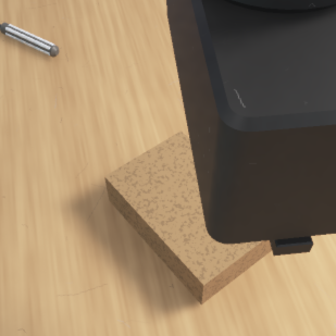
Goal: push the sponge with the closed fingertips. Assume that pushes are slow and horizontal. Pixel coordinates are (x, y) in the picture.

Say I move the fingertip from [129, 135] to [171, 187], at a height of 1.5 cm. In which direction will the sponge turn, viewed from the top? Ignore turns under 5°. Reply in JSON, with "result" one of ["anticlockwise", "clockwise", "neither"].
{"result": "neither"}
